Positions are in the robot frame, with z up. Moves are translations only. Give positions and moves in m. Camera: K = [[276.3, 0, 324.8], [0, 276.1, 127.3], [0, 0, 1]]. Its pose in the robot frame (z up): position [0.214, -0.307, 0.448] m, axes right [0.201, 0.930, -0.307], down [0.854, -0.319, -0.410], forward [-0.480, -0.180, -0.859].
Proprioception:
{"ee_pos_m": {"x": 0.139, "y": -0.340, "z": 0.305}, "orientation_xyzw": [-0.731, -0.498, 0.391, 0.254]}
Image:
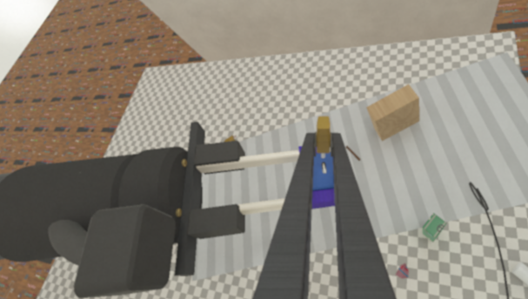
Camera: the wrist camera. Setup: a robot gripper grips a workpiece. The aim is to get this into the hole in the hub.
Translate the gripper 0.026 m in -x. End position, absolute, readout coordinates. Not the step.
{"x": 0.113, "y": -0.340, "z": 0.305}
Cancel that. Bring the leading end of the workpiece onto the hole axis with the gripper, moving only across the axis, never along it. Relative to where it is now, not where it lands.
{"x": 0.000, "y": 0.000, "z": 0.000}
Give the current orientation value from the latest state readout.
[-0.731, -0.498, 0.391, 0.254]
